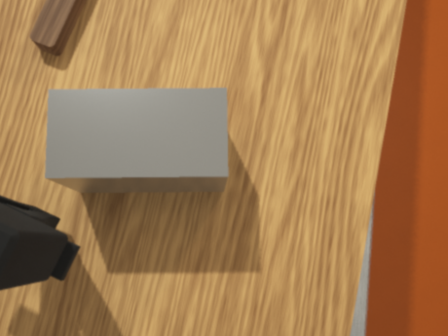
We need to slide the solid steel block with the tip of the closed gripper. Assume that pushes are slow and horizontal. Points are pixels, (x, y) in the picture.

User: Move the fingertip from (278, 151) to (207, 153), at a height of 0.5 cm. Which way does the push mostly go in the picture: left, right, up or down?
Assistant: left

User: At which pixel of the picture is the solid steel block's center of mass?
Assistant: (145, 146)

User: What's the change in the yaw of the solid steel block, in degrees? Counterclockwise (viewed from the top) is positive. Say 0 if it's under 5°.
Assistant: 0
